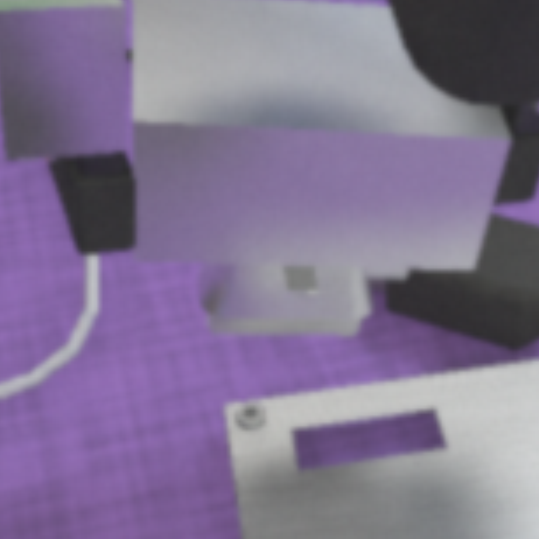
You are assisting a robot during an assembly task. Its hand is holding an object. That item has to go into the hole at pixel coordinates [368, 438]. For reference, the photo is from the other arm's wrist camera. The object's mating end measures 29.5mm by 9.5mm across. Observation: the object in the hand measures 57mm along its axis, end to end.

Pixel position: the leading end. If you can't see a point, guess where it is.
(281, 318)

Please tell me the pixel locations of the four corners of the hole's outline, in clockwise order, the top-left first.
(290, 428), (435, 407), (448, 448), (298, 470)

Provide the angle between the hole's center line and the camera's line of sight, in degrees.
40°

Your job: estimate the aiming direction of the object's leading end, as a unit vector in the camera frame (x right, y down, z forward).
[-0.15, 0.66, 0.74]

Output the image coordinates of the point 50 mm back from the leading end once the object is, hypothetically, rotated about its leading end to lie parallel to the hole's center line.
(262, 100)

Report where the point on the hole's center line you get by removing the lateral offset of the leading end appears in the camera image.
(367, 358)

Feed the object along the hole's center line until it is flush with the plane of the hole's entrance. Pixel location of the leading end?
(289, 399)

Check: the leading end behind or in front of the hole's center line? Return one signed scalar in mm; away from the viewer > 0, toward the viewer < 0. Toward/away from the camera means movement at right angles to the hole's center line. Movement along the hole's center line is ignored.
+12.3

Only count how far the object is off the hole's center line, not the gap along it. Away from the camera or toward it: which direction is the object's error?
Away from the camera.

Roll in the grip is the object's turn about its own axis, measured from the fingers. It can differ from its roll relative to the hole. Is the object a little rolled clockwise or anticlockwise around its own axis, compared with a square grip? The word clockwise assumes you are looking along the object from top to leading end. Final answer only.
Clockwise

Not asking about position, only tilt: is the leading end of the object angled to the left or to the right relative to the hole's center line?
Left

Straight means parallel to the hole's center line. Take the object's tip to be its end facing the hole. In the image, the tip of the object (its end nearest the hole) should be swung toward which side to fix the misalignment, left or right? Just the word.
right

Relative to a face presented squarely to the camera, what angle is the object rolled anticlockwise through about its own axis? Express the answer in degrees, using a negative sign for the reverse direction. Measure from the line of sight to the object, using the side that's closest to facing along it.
+10

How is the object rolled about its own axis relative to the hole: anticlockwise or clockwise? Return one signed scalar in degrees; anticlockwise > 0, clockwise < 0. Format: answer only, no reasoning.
-3
